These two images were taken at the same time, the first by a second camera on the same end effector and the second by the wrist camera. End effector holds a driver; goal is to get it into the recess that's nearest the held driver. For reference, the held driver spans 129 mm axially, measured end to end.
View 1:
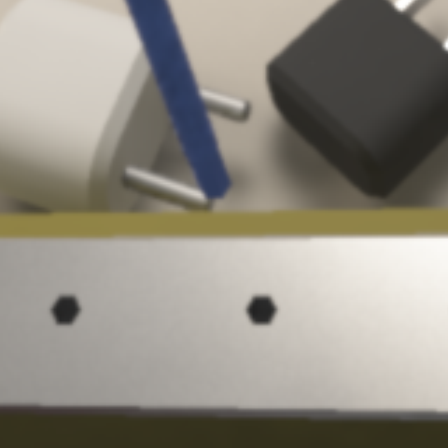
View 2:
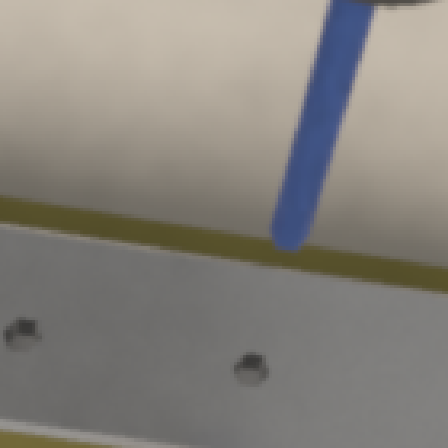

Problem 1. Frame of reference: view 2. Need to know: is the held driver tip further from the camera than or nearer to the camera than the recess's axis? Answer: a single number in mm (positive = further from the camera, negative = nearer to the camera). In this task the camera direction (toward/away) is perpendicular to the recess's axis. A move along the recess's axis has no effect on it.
0
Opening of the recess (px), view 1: (261, 310)
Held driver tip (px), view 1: (215, 185)
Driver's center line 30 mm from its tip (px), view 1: (168, 60)
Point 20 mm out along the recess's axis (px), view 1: (238, 248)
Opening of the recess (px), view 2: (251, 370)
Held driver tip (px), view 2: (288, 233)
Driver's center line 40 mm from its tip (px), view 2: (341, 45)
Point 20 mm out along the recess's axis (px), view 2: (269, 303)
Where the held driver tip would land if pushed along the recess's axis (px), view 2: (251, 369)
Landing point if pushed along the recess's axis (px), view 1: (261, 310)
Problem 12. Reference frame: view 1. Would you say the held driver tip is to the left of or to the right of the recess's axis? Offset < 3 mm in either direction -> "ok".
ok
